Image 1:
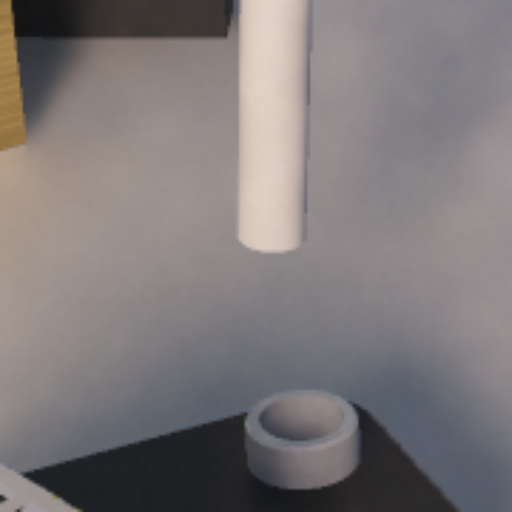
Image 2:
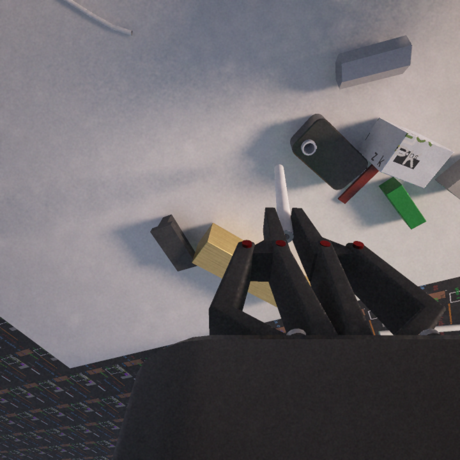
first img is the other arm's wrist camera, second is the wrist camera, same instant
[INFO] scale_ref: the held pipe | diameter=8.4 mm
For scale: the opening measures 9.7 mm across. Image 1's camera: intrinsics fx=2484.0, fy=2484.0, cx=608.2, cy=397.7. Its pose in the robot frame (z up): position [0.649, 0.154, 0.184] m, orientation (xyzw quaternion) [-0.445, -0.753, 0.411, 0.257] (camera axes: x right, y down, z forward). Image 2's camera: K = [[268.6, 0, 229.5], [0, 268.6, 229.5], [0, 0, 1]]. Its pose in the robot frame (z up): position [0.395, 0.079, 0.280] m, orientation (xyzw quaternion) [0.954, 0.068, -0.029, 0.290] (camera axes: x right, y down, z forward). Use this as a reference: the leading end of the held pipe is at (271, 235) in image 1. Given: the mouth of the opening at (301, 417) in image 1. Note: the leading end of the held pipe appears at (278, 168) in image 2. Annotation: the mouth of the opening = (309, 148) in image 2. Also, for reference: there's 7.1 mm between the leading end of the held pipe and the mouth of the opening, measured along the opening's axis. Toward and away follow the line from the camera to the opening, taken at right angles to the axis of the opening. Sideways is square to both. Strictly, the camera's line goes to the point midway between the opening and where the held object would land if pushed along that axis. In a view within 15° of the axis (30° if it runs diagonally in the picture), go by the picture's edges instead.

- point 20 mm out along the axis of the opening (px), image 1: (294, 265)
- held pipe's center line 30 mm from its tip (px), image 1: (275, 10)
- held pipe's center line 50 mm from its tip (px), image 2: (280, 188)
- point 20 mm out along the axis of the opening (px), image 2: (312, 155)
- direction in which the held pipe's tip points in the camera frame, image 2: [0.13, -0.50, 0.86]
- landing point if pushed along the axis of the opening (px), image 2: (278, 166)
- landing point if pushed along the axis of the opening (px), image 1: (274, 285)

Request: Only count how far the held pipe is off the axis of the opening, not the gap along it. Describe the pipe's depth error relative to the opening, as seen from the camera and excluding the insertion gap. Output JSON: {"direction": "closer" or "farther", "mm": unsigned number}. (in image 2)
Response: {"direction": "farther", "mm": 5.5}

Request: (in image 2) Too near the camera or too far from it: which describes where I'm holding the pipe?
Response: Too far from it.

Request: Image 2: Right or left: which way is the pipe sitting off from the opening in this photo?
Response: left

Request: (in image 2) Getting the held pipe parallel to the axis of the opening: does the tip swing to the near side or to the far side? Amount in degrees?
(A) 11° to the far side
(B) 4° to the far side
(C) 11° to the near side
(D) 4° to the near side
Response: D

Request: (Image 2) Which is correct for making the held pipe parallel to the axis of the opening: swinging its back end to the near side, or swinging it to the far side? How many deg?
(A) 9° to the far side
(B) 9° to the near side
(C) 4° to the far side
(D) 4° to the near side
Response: C
